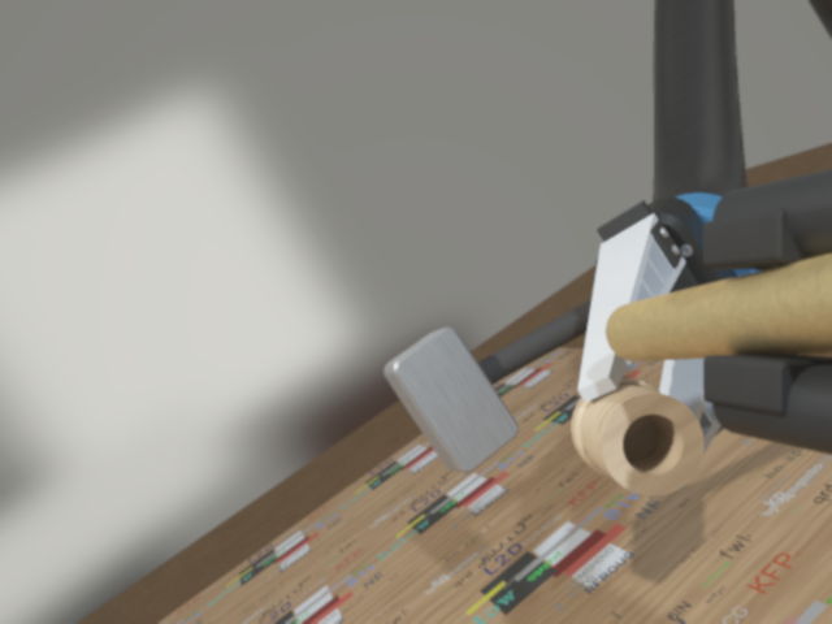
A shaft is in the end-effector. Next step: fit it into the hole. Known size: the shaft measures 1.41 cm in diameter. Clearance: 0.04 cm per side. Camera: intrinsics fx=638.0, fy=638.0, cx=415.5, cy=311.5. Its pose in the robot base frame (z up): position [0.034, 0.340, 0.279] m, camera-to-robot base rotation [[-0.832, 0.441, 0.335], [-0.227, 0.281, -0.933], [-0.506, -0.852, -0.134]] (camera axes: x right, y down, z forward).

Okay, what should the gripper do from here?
Swing the shaft's tail end 7.4° down in the image and 4.7° toward the camera, pivoting on its tip. Shift the shaft 24.5 mm down in the image and 14.3 mm away from the camera. Then slide it straight in.
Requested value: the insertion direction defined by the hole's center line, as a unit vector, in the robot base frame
[0.34, -0.93, -0.13]
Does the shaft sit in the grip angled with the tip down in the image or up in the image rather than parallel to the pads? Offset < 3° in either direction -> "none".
down
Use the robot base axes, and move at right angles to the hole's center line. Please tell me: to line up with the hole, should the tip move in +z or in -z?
-z
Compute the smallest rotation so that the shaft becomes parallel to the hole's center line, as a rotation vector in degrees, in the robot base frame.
[-2, 1, -9]
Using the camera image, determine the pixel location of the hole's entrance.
(652,444)
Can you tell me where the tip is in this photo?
(633,332)
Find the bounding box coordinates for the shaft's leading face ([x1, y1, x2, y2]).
[605, 303, 660, 361]
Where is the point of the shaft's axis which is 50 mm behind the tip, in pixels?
(774,312)
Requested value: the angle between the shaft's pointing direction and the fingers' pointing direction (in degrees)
13.9°
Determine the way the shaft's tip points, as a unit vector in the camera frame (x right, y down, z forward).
[-0.13, 0.10, 0.99]
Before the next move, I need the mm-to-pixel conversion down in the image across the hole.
4.1
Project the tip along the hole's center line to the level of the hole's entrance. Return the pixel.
(629,331)
